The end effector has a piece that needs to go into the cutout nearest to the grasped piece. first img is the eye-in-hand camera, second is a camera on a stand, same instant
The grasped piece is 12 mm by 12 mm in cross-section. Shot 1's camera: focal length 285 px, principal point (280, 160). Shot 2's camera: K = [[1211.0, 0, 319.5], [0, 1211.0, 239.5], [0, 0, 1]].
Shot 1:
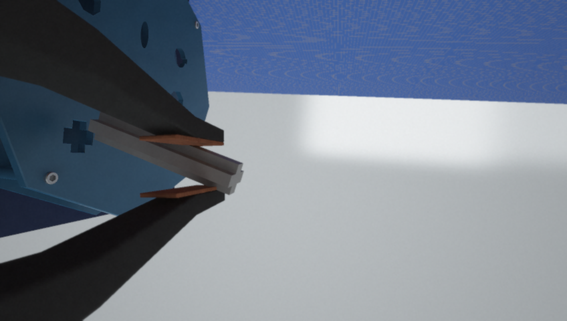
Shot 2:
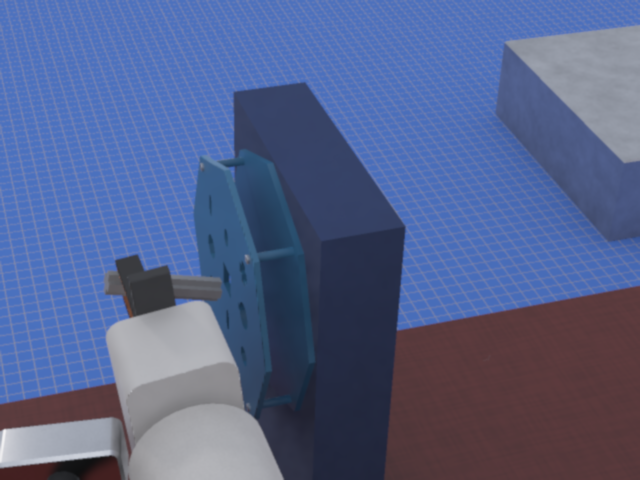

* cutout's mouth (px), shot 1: (79, 136)
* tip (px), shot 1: (102, 125)
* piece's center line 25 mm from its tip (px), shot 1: (153, 145)
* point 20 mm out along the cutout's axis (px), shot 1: (118, 139)
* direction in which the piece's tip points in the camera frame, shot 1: [-0.92, -0.34, 0.19]
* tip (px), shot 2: (218, 289)
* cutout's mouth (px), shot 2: (243, 273)
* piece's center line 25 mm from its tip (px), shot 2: (174, 286)
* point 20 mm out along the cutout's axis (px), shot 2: (207, 279)
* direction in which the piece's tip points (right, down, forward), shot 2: [0.91, 0.07, 0.41]
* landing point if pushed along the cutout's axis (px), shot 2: (244, 284)
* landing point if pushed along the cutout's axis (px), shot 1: (72, 123)

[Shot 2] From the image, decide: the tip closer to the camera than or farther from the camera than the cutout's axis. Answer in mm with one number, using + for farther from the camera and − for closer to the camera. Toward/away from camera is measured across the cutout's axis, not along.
0.6

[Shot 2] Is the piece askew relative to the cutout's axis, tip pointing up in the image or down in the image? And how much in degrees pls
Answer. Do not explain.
13° down

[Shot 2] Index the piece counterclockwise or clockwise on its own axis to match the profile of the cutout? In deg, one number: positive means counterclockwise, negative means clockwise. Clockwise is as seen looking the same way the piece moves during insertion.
-6

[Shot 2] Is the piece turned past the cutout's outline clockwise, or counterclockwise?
counterclockwise

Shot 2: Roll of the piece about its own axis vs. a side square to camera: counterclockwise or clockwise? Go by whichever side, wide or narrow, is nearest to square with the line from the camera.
clockwise

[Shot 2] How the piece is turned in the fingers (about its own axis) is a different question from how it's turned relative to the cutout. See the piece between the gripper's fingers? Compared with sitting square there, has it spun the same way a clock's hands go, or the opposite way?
It has spun the opposite way to a clock's hands, by 6°.

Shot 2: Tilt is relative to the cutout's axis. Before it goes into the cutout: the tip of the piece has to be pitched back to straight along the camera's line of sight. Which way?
Toward the lens

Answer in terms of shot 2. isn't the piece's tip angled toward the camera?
no

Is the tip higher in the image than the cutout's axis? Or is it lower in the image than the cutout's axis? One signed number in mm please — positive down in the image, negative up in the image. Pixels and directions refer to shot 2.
6.3
